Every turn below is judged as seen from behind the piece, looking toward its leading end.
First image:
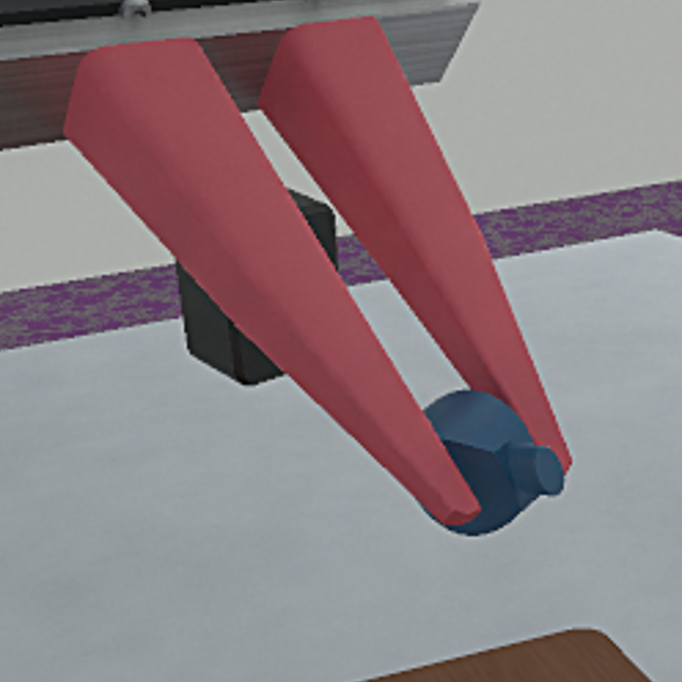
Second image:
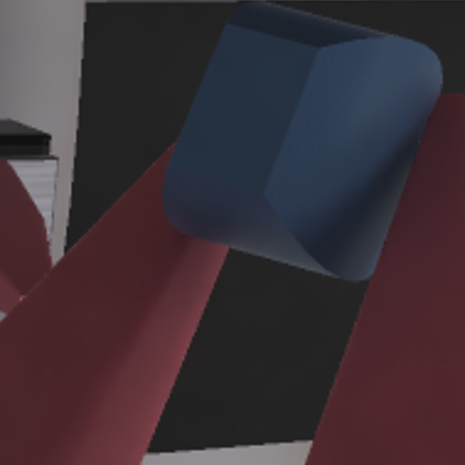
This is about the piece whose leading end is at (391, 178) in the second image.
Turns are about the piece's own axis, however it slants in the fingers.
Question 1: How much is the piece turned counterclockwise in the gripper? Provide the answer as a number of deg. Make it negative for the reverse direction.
-17
